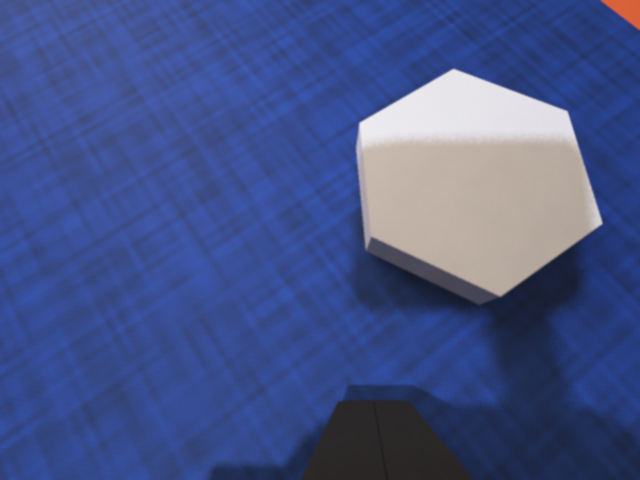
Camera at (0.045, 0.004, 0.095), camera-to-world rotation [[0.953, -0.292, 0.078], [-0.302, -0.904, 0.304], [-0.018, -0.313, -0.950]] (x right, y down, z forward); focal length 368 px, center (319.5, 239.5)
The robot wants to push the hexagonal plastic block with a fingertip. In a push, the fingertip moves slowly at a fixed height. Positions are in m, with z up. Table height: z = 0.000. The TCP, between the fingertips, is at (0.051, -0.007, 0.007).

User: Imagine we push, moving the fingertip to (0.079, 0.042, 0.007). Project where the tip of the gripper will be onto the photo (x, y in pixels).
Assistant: (404, 178)

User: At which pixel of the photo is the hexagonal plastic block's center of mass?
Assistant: (465, 181)

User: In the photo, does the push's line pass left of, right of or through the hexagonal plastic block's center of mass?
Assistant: Left of it

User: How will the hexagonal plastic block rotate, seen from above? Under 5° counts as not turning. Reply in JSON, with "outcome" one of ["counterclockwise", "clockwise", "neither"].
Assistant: {"outcome": "clockwise"}
